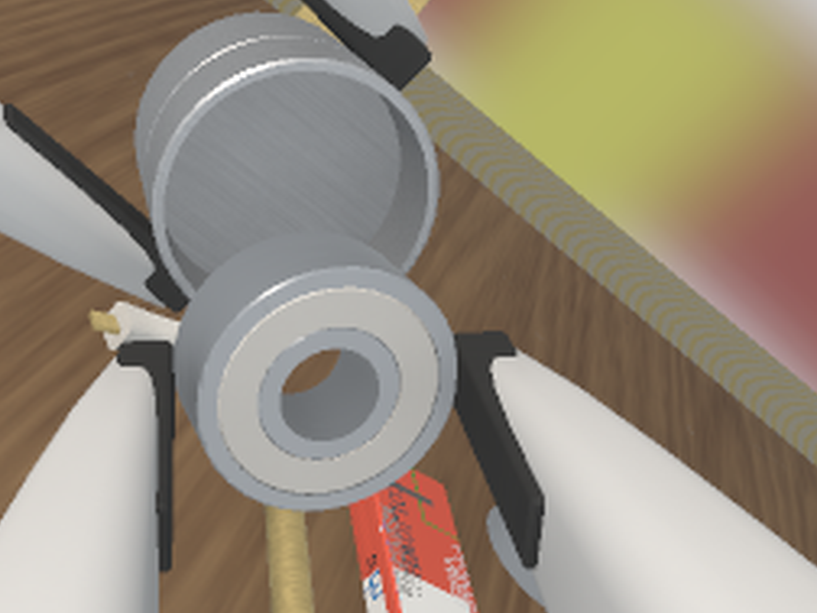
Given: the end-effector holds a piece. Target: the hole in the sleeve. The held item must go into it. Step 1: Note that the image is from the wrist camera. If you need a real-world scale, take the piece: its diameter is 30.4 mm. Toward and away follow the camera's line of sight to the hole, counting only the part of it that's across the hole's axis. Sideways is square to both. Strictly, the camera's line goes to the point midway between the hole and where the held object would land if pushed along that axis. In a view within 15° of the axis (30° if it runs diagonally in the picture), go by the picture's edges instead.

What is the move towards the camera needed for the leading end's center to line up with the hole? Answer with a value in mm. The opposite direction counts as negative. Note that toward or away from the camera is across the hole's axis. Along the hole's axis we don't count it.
15

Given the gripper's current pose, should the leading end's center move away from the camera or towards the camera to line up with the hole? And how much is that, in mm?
Towards, 15 mm

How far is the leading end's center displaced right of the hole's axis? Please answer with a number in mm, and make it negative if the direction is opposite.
-8

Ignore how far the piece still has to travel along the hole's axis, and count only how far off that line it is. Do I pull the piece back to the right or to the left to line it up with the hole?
right

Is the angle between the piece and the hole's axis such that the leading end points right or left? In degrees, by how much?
Left, 7°
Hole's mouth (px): x=295, y=205
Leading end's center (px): x=295, y=350
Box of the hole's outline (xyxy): [163, 70, 427, 326]
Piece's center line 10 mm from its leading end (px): x=322, y=386
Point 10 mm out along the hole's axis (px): x=313, y=233
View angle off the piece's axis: 31°
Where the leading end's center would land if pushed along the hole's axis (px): x=289, y=337
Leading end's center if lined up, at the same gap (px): x=302, y=215
